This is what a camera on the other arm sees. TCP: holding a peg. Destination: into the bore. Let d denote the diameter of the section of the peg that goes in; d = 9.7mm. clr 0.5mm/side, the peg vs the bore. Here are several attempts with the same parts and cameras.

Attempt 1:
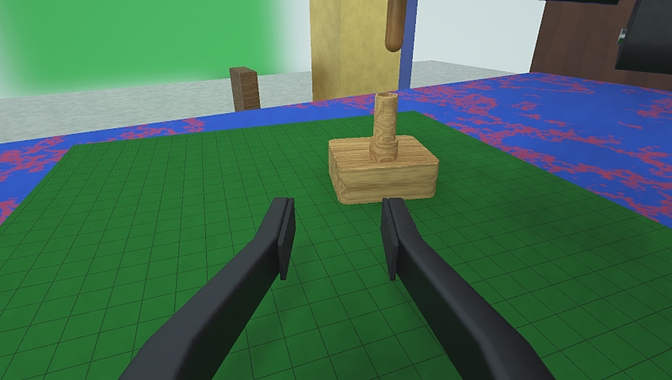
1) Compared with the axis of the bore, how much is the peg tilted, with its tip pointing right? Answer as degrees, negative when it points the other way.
-1
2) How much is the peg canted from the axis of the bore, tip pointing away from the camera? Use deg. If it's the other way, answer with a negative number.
-2
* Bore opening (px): [386, 94]

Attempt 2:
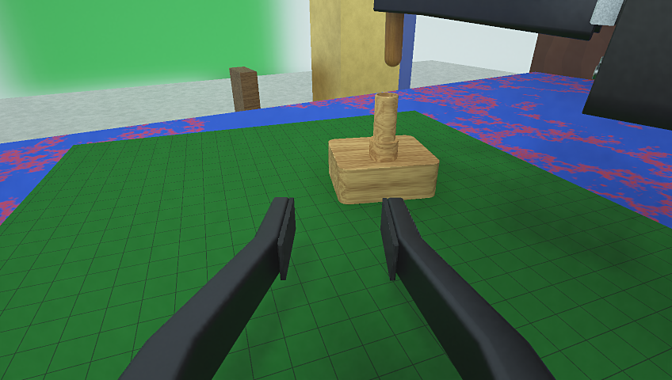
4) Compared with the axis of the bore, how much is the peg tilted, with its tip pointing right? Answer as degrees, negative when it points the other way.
1
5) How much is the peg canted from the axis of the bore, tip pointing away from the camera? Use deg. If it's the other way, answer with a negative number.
2
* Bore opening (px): [386, 94]

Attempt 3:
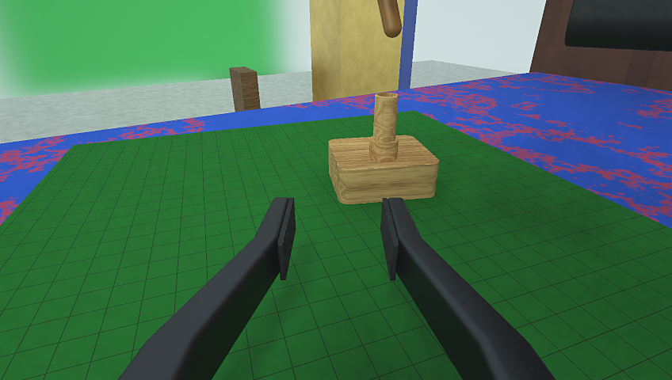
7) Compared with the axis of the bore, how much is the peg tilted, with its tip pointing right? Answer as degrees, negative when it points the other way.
16
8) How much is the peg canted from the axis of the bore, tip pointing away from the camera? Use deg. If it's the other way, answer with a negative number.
-11
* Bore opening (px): [386, 94]

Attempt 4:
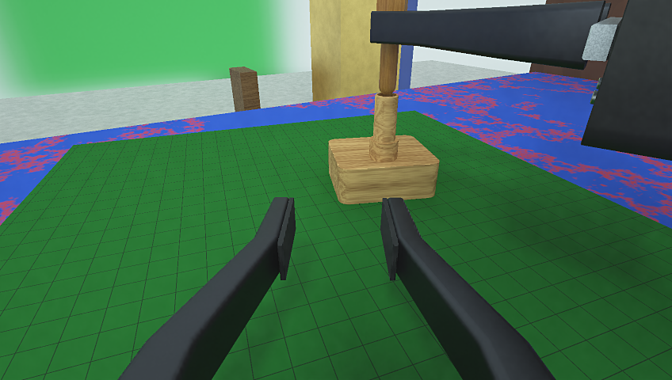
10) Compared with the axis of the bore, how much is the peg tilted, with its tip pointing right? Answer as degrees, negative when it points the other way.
0
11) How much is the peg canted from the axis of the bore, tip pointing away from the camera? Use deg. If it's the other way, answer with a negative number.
0
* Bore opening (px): [386, 94]

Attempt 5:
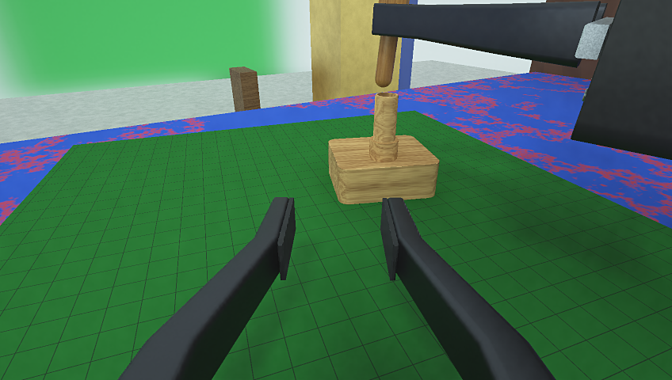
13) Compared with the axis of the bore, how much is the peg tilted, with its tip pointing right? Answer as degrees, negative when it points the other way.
-5
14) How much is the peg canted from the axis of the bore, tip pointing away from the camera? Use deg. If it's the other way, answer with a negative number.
-4
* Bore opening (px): [386, 94]

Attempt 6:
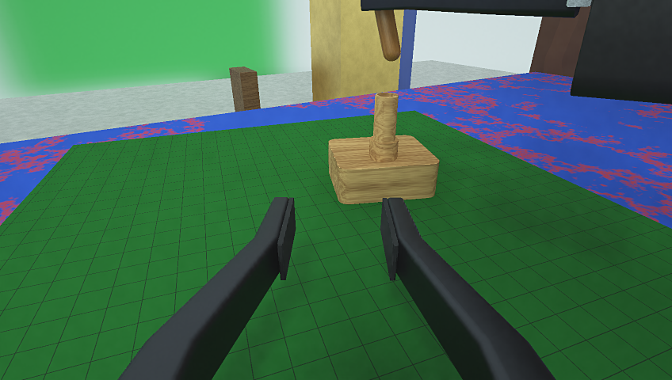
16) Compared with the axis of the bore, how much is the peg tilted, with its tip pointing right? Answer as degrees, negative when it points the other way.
15
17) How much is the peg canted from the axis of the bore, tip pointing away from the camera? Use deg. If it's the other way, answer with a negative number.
-8
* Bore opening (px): [386, 94]

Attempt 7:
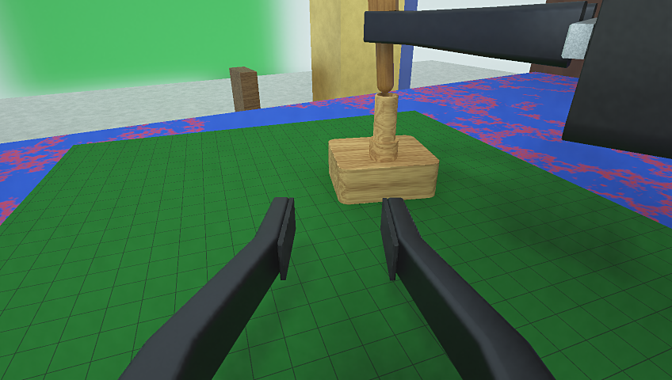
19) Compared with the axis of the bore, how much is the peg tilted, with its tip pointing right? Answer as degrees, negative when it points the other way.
5
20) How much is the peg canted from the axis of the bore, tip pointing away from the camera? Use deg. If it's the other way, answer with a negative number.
-3
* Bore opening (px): [386, 94]

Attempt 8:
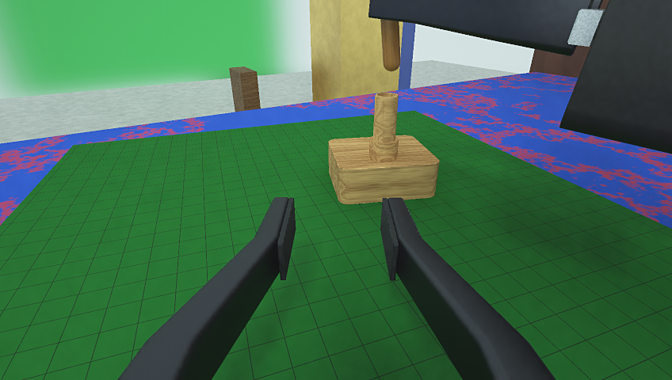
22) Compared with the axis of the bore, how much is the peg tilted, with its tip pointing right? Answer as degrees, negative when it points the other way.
7
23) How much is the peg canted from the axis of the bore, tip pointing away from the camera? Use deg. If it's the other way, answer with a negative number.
-1
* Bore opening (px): [386, 94]
